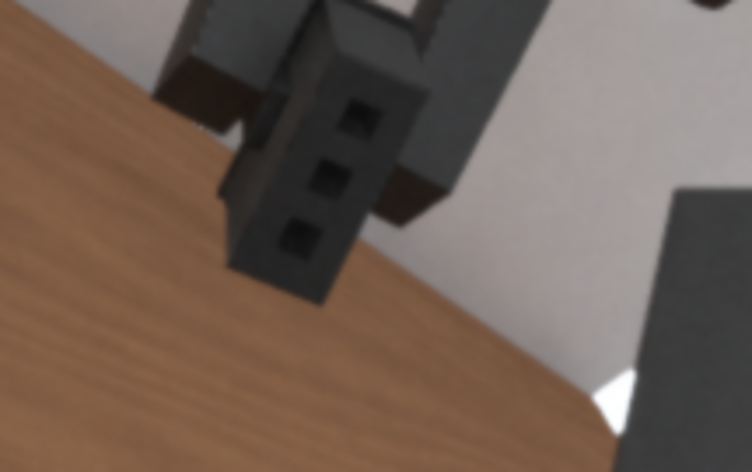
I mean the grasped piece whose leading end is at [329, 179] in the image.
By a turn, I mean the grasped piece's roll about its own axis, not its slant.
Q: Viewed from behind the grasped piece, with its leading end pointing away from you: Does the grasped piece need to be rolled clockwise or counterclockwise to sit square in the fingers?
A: counterclockwise

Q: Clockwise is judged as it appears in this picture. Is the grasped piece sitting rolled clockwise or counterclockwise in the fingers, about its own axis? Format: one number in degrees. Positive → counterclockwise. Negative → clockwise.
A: 4

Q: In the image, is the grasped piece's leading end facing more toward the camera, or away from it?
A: toward

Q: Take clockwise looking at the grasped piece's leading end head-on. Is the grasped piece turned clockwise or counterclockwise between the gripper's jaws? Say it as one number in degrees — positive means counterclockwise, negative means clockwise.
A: 4

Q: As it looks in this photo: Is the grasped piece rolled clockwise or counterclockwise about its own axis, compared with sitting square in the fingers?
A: counterclockwise
